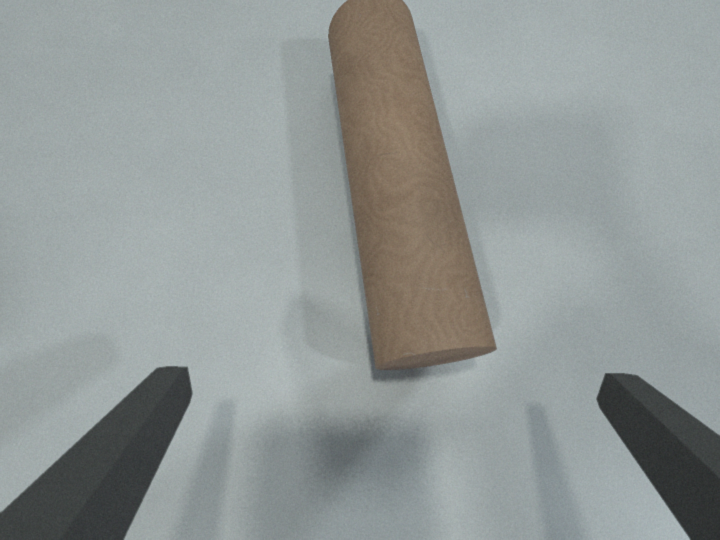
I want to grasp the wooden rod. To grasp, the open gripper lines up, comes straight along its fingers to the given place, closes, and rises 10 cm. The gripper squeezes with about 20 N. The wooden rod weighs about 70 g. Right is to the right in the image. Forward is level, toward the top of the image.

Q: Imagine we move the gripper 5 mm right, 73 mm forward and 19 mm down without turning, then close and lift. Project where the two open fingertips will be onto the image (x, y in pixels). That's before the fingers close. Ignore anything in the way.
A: (263, 154) and (532, 160)

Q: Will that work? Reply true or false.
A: true

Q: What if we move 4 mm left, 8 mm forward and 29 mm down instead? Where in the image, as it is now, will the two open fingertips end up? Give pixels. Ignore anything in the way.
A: (218, 361) and (522, 366)

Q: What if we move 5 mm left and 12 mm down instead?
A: (189, 384) and (554, 389)

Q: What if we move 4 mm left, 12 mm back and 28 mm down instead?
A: (207, 437) and (534, 441)

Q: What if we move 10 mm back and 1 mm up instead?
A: (182, 429) and (613, 434)
